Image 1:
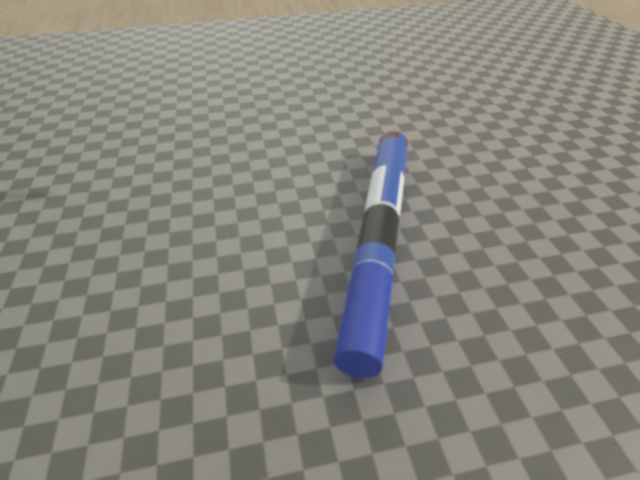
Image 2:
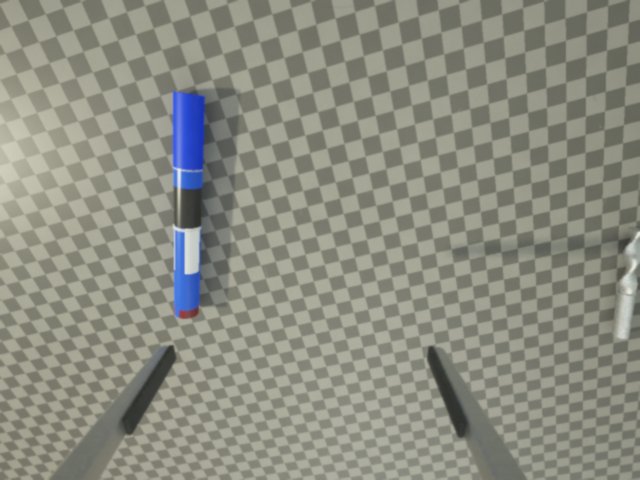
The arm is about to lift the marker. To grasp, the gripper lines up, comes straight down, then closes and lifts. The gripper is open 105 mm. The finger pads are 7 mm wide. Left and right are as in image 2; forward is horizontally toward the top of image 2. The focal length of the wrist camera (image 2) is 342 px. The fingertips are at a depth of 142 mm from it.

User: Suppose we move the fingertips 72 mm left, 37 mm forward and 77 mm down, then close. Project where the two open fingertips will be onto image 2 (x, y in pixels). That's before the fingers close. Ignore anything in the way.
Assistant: [99, 212] and [275, 212]

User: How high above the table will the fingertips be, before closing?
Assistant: 15 mm

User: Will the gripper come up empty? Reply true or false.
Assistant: true

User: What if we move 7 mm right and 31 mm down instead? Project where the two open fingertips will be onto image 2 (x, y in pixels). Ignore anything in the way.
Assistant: [214, 311] and [424, 311]

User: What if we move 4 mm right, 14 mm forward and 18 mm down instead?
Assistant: [195, 300] and [429, 300]

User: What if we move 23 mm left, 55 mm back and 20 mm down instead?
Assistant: [163, 410] and [361, 411]

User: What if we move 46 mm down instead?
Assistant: [209, 295] and [403, 295]
